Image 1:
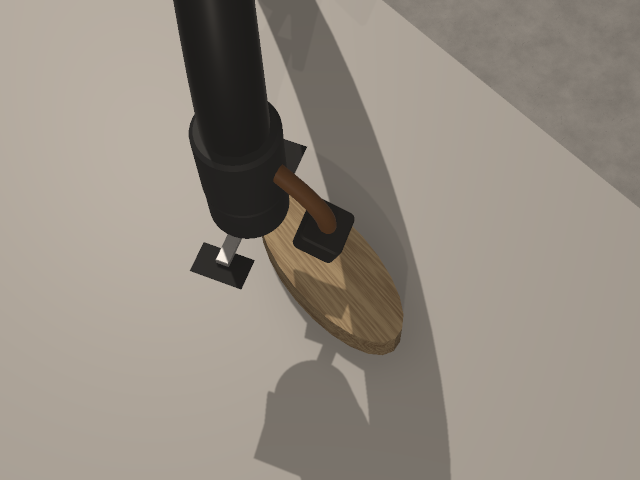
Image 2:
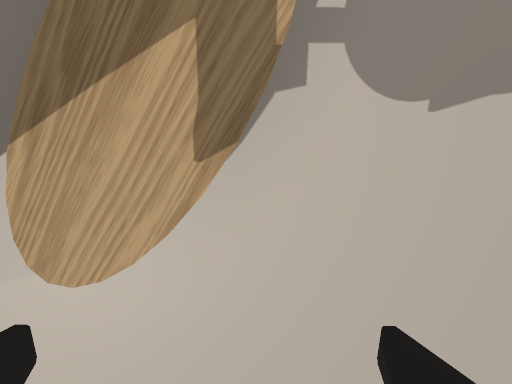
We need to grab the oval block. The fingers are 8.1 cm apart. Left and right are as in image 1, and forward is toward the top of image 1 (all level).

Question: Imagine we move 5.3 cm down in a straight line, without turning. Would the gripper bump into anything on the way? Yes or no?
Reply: No
